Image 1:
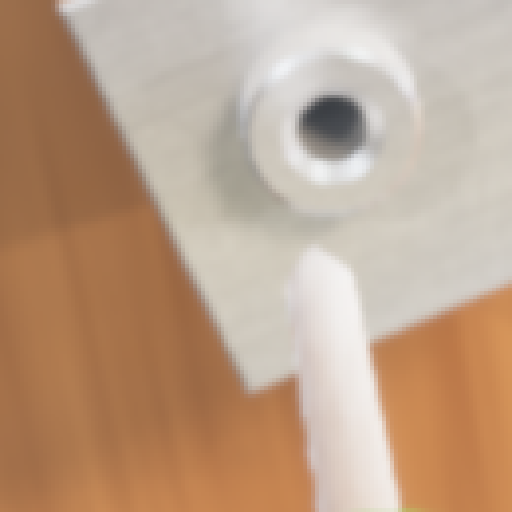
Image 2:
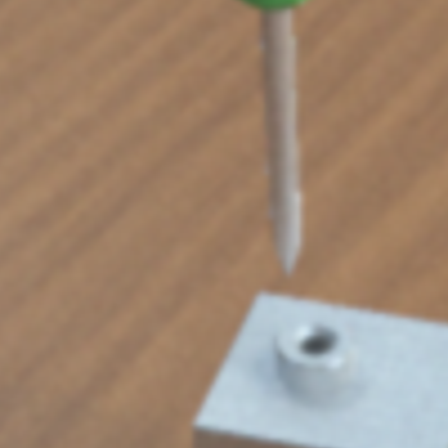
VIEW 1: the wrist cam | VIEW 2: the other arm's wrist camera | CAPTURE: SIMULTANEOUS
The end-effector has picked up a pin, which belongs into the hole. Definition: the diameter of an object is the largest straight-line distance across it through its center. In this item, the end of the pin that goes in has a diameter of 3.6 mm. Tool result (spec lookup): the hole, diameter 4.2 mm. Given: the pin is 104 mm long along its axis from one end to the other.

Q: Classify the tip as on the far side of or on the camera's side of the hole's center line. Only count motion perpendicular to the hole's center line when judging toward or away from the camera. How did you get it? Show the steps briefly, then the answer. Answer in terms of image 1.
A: Image 1: tip at (313, 250), hole at (333, 134)
Image 2: tip at (287, 273), hole at (315, 340)
Let g be the gap along the axis, d the offset away from image 1's camera, and s the offset to the right in image 1
s ≈ -2.3 mm
In image 1 it looks 5.9 mm out along the axis: 0.36 g + 0.93 d + 0.02 s = 5.9
In image 2 it looks 8.2 mm out along the axis: 0.76 g - 0.55 d - 0.34 s = 8.2
Solving: g = 11.2 mm, d = 2.0 mm
Final answer: far side
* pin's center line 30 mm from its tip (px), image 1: (357, 504)
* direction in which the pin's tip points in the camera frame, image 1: [0.00, -0.46, 0.89]
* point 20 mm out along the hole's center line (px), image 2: (310, 212)
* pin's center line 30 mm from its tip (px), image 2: (277, 66)
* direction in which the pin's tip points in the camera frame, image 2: [-0.01, 0.72, 0.70]
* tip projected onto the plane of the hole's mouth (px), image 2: (291, 344)
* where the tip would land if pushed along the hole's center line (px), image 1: (300, 175)
